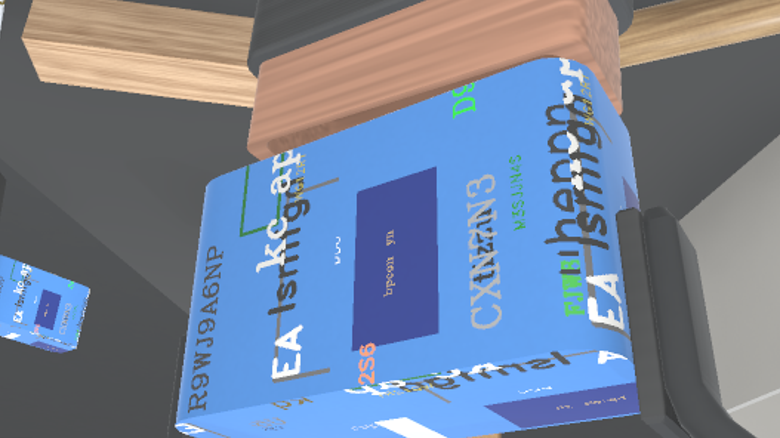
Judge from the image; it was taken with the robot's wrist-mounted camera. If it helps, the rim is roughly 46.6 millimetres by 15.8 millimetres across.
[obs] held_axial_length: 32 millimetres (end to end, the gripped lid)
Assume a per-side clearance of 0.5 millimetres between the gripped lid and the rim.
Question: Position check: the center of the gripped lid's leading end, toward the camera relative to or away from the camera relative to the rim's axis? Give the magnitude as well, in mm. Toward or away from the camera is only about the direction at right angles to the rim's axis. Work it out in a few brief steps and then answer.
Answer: Leading end at (404,168), rim at (422,131)
Gap along the axis ≈ 4.3 mm
Pushed straight on, it lands at (406,139)
Its miss has a component of 8.9 px away from the camera
Scale that way ≈ 4.44 px/mm
Offset = 8.9 / 4.44 = 2.0 mm
Final answer: Away, 2.0 mm

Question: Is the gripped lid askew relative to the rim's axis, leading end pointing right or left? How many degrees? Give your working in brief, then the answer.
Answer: Leading end at (404,168)
30 mm back along its center line: (403,400)
If it were straight, that would be at (387,402)
The difference has a component of 15.8 px right
At about 9.12 px/mm, that's 15.8 / 9.12 = 1.7 mm
Its rear end leans asin(1.7 / 30) = 3° that way, so its leading end points left
Final answer: Left, 3°

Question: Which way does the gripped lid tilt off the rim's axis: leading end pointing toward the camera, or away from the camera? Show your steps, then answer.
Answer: Leading end at (404,168)
30 mm back along its center line: (403,400)
If it were straight, that would be at (387,402)
The difference has a component of 2.7 px toward the camera
At about 2.4 px/mm, that's 2.7 / 2.4 = 1.1 mm
Its rear end leans asin(1.1 / 30) = 2° that way, so its leading end points away from the camera
Final answer: Away

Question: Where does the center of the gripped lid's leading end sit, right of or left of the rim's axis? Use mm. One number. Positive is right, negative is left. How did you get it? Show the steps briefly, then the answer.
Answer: Leading end at (404,168), rim at (422,131)
Gap along the axis ≈ 4.3 mm
Pushed straight on, it lands at (406,139)
Its miss has a component of 14.9 px left
Scale that way ≈ 7.95 px/mm
Offset = 14.9 / 7.95 = 1.9 mm
Final answer: -1.9

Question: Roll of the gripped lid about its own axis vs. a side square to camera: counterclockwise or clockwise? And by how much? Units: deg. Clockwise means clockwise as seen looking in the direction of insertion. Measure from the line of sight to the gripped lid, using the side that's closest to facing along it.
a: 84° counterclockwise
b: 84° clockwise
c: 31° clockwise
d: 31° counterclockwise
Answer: d

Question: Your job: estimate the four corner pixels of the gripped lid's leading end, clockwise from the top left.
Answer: (188,185), (576,42), (640,150), (290,252)

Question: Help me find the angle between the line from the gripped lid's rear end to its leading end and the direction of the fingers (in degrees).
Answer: 0°

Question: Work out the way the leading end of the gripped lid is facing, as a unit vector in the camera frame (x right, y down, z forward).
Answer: [0.02, -0.90, 0.44]
